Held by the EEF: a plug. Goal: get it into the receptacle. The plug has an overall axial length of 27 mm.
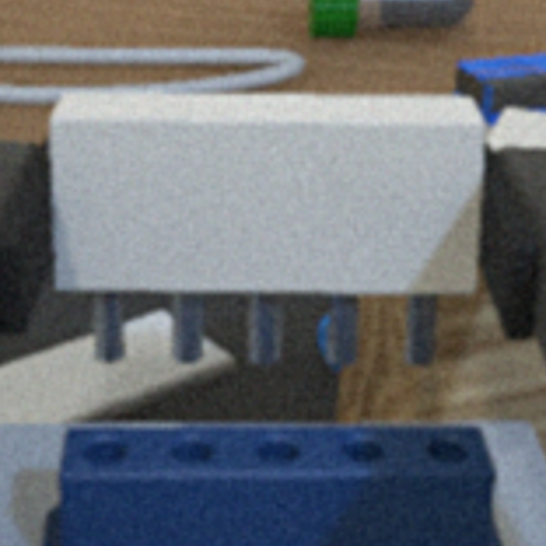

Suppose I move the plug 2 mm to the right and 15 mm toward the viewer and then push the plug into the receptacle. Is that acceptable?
No. Tilt the plug's top 4° toward the viewer, pivoting on its lower end. Twist it 3° anticlockwise, as seen from its top. Then make that move, and slide it straight in.
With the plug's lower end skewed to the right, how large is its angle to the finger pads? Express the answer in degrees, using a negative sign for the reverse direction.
0
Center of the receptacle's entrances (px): (278, 447)
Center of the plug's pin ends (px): (265, 358)
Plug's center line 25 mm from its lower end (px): (267, 125)
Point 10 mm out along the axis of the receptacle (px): (282, 354)
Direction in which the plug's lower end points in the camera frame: [-0.01, 0.95, 0.30]
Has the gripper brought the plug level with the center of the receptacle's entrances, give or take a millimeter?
Yes
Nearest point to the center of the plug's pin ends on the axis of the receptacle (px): (278, 441)
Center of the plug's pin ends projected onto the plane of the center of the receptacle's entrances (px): (264, 363)
